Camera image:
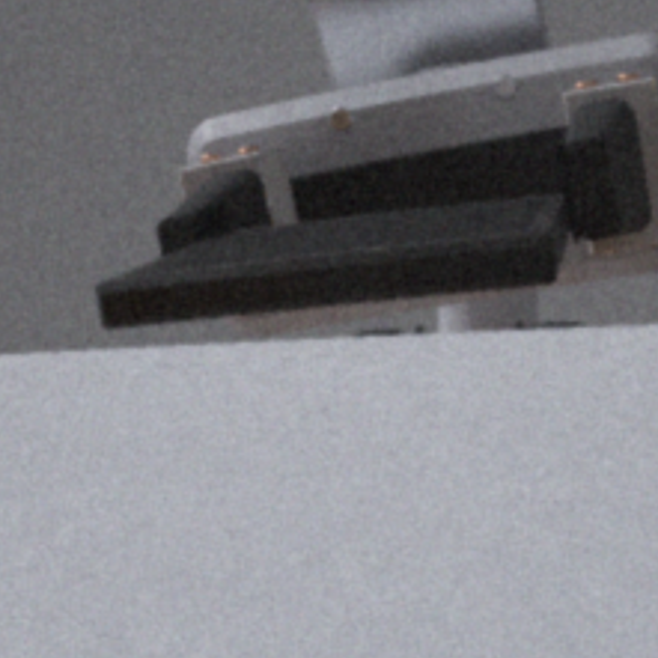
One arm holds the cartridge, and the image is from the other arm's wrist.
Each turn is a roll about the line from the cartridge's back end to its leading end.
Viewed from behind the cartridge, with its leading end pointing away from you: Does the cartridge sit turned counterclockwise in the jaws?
Yes
